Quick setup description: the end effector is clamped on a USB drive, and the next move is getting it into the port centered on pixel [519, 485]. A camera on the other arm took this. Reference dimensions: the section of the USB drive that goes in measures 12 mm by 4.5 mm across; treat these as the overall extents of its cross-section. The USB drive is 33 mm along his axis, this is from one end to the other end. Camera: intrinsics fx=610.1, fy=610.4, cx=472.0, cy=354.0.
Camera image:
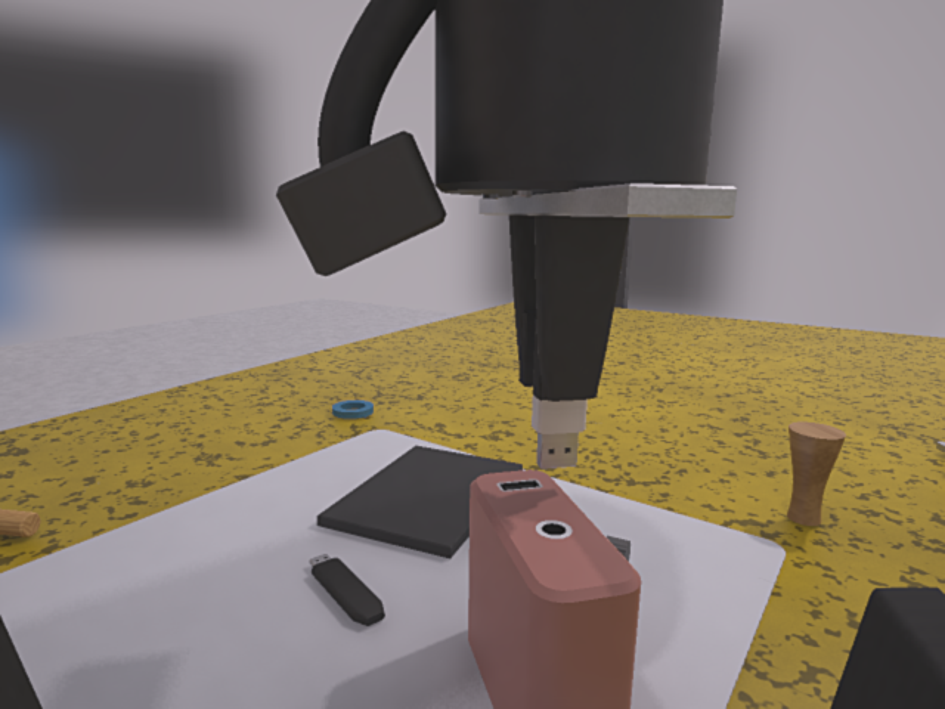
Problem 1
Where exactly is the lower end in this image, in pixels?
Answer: (556, 465)

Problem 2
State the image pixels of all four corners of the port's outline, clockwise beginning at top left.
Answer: (499, 483), (535, 480), (540, 486), (503, 490)

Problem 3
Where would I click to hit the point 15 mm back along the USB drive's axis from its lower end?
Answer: (558, 420)

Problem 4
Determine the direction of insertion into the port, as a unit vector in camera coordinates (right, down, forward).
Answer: [-0.01, 0.97, 0.22]

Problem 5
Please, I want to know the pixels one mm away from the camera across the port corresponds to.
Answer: 1.3

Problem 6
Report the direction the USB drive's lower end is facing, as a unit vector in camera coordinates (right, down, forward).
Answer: [-0.01, 0.97, 0.22]

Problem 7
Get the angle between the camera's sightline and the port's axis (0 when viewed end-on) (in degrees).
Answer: 65

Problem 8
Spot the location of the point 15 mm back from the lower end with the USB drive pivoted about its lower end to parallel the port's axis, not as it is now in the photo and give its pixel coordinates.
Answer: (558, 420)

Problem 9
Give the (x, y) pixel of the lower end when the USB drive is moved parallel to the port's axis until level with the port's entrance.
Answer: (555, 488)

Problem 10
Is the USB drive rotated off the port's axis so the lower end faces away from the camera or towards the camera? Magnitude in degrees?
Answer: 0 degrees

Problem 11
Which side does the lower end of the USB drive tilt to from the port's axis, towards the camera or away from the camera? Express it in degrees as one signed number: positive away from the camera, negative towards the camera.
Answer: 0

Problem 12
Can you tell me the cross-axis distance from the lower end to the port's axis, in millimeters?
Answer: 11.4
